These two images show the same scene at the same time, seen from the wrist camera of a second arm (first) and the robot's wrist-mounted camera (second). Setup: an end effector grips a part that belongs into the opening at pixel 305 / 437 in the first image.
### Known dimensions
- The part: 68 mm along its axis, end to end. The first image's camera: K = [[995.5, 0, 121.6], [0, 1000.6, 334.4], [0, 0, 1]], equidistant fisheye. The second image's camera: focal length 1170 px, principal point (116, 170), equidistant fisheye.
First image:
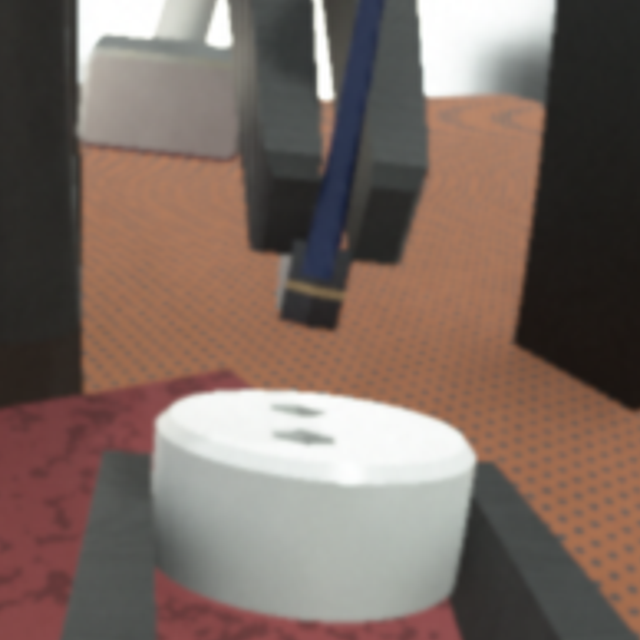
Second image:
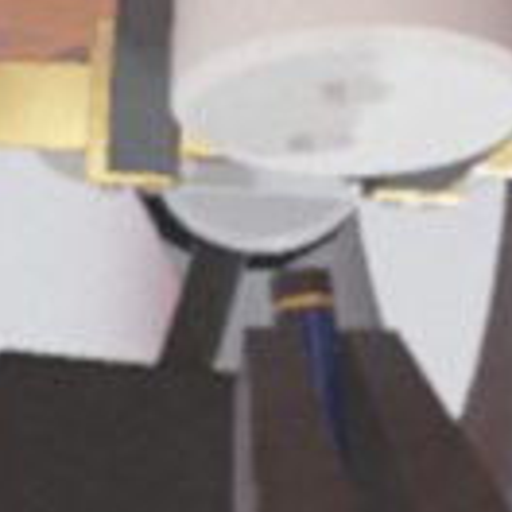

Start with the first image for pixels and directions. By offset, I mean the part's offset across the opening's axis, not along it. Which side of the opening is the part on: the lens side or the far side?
the lens side
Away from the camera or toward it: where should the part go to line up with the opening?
Away from it
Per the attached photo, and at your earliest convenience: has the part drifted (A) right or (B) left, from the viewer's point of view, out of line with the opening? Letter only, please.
B
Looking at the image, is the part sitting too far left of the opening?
Yes
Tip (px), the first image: (308, 324)
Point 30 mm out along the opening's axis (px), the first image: (333, 149)
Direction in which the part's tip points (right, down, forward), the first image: [-0.19, 0.97, 0.15]
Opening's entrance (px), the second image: (321, 144)
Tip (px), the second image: (299, 273)
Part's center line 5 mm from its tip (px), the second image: (304, 320)
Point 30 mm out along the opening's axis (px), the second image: (324, 436)
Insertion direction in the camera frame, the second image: [0.04, -0.95, 0.32]
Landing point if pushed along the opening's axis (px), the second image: (297, 159)
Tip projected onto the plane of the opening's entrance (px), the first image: (294, 447)
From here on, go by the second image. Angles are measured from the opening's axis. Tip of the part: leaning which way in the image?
Left
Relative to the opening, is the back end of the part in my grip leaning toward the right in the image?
Yes
